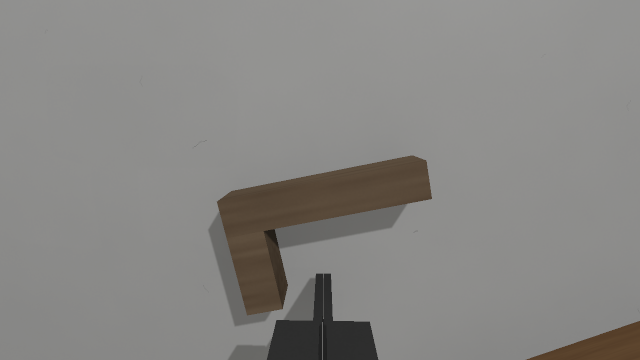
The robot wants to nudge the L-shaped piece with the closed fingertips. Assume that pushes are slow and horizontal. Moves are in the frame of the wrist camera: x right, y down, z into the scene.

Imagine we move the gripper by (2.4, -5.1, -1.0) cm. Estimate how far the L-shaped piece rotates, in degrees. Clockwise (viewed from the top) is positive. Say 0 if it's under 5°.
-22

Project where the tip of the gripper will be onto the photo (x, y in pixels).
(381, 176)

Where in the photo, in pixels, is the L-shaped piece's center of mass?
(304, 215)
